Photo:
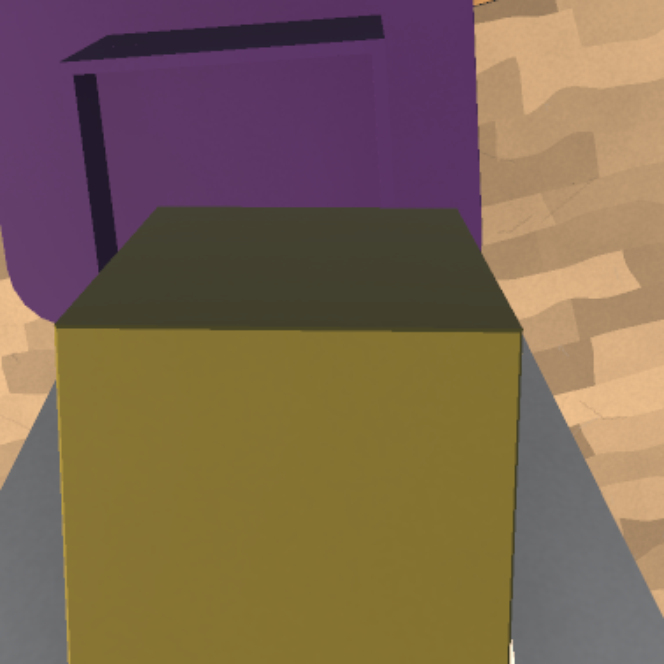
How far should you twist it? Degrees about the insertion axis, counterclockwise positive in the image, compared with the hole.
+4
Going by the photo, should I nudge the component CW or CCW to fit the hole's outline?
Nudge it 4° CCW.
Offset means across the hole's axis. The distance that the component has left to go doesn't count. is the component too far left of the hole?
no
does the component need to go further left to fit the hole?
yes
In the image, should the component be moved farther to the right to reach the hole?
No
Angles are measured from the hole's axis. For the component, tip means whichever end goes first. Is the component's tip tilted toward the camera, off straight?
No.
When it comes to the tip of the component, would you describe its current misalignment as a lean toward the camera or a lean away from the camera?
Away
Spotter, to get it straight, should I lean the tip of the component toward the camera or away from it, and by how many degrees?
Toward the camera, 5°
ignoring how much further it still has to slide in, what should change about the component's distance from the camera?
make it closer
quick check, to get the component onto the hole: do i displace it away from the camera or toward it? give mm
toward the camera, 8.3 mm
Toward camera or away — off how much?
8.3 mm away from the camera.
